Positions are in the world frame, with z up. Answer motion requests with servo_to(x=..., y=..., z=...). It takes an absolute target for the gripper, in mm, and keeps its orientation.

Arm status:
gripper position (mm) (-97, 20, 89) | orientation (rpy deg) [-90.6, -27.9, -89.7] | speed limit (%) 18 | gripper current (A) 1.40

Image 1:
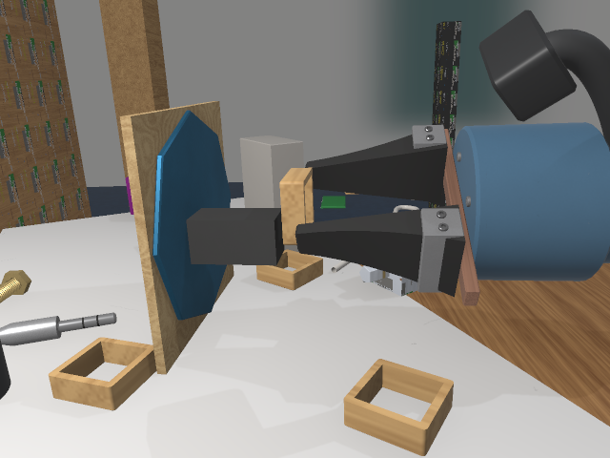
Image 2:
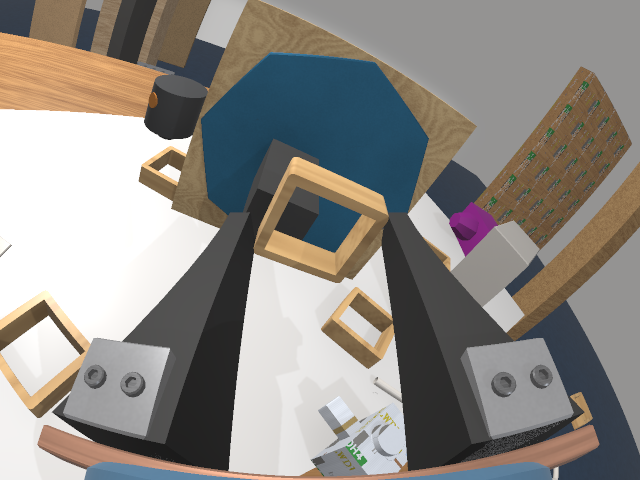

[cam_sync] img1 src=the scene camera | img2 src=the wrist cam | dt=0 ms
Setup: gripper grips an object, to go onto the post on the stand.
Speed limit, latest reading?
18%
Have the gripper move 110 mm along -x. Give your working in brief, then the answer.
Now at (-97, 20, 89)
Move by (-110, 0, 0)
x: -97 - 110 = -207
y: 20 + 0 = 20
z: 89 + 0 = 89
=> servo_to(x=-207, y=20, z=89)
